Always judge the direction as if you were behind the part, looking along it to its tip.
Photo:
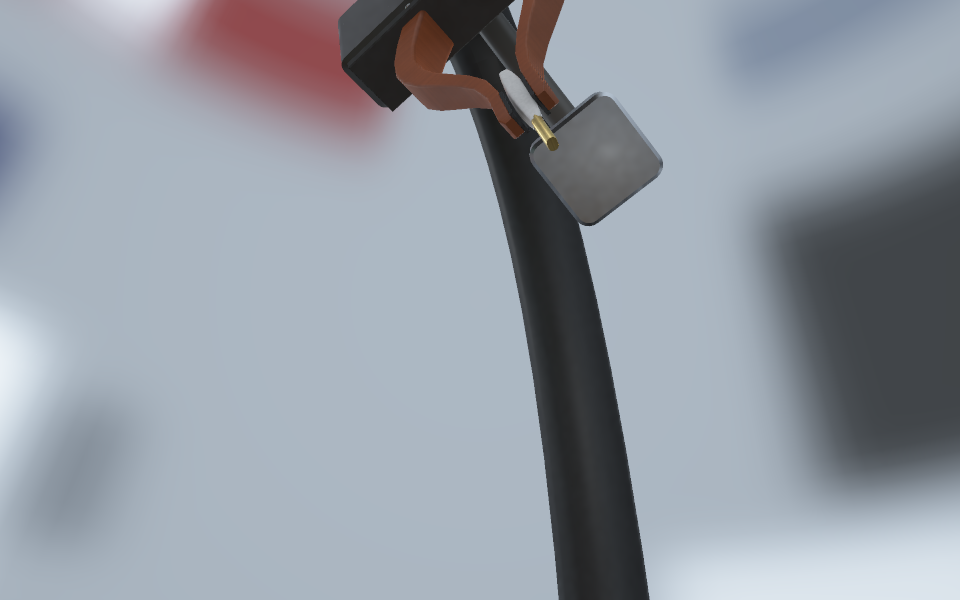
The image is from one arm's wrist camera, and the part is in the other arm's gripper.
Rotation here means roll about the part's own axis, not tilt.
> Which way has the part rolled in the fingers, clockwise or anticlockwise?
Anticlockwise
